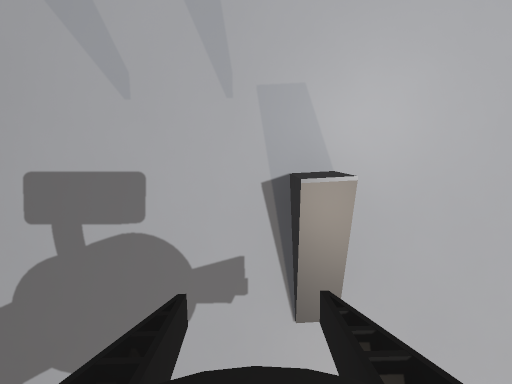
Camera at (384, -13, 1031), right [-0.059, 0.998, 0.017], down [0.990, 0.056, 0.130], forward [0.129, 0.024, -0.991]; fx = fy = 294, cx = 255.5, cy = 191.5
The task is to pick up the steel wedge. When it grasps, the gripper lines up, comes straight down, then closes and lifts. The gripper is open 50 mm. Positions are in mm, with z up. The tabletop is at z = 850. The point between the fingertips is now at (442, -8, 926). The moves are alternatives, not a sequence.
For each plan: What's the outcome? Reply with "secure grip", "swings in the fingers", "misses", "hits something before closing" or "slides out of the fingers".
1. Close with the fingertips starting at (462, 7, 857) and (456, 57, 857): secure grip
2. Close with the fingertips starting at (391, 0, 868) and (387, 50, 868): secure grip
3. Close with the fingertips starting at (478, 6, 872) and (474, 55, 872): misses
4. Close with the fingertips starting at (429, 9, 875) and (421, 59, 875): secure grip
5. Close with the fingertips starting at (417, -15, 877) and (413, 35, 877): hits something before closing
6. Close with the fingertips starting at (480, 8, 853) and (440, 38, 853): hits something before closing
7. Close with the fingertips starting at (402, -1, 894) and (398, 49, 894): misses
